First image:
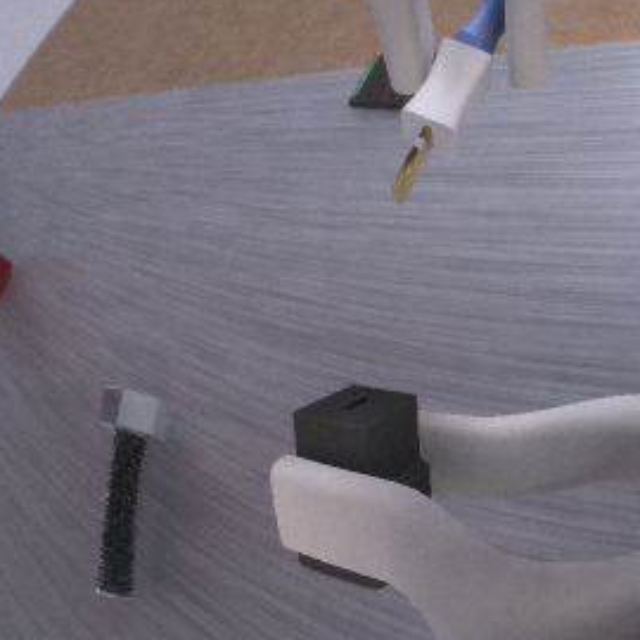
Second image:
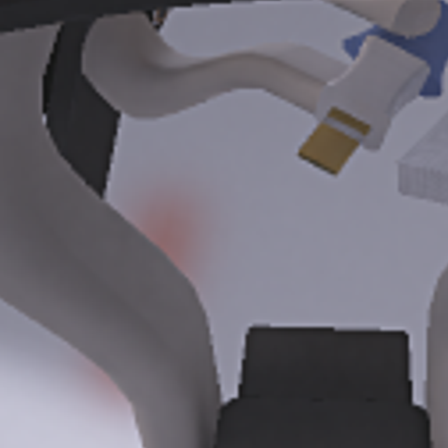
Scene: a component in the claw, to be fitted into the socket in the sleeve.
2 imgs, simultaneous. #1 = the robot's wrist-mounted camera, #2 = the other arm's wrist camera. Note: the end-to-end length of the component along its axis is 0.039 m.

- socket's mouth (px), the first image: [357, 403]
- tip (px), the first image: [397, 196]
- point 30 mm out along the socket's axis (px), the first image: [354, 200]
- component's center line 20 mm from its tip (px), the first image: [458, 79]
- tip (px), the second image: [316, 164]
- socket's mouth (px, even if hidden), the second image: [326, 368]
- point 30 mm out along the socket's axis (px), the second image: [333, 219]
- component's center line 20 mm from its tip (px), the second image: [383, 78]
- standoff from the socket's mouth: 31 mm
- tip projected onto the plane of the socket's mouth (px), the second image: [304, 308]
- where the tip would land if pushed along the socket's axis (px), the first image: [400, 417]
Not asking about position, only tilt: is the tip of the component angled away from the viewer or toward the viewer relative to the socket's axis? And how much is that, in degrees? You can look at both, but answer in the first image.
toward, 15.4 deg
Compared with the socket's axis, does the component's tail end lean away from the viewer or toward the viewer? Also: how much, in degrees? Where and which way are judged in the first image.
away, 15.4 deg
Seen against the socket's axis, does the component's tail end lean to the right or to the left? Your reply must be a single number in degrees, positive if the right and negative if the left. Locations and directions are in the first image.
26.2
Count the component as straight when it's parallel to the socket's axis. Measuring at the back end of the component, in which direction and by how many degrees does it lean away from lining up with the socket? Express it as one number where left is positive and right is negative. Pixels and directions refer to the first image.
-26.2°
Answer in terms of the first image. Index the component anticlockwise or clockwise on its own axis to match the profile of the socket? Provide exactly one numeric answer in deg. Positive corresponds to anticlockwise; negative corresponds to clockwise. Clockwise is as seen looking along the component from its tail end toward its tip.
-16.3
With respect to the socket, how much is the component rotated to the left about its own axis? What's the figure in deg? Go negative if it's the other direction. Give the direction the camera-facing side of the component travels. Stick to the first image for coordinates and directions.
-16.3
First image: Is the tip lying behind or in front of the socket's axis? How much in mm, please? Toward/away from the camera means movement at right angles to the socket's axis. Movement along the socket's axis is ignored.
in front, 6 mm
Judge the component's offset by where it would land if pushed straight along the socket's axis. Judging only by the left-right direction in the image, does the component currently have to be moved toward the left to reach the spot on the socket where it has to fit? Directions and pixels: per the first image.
Yes
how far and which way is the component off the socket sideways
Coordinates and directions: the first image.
6 mm right
